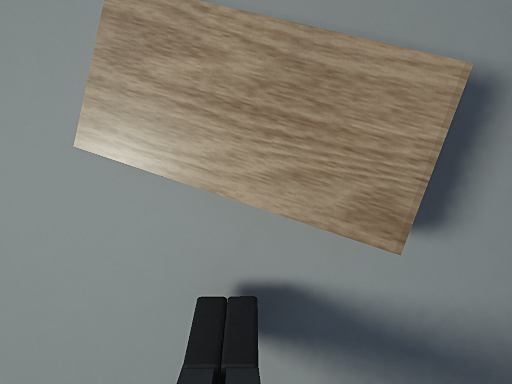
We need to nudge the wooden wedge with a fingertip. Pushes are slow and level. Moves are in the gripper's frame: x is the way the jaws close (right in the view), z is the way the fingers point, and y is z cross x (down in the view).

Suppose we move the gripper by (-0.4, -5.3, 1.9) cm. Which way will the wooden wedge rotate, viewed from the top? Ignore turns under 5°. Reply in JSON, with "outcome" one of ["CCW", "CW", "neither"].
{"outcome": "CW"}
